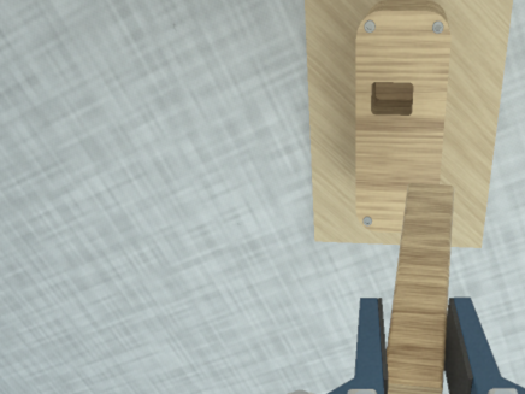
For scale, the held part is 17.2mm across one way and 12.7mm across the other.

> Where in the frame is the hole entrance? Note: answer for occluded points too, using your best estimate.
(391, 98)
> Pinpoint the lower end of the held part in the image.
(430, 197)
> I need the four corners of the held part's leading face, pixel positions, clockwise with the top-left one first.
(407, 181), (454, 184), (451, 211), (406, 209)
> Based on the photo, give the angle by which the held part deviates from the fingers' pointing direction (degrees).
18 degrees
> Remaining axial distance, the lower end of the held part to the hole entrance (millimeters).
Hard to tell from nearly end-on: roughly 34 to 62 mm. A look from the side would settle it.
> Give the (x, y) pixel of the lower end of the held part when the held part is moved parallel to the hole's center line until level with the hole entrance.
(429, 158)
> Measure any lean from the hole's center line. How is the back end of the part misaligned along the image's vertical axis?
Tilted down
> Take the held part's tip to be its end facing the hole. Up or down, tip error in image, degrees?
Up 19°
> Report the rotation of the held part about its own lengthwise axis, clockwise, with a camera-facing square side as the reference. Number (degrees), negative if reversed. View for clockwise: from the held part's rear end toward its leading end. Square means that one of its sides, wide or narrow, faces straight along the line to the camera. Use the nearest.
-1
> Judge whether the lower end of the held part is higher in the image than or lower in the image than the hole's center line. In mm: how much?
lower, 24 mm
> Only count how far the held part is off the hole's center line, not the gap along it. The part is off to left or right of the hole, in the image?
Right
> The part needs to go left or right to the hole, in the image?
Left
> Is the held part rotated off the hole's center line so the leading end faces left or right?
right
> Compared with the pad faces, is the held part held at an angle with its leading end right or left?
right
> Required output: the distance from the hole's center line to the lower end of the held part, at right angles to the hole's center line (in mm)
30 mm
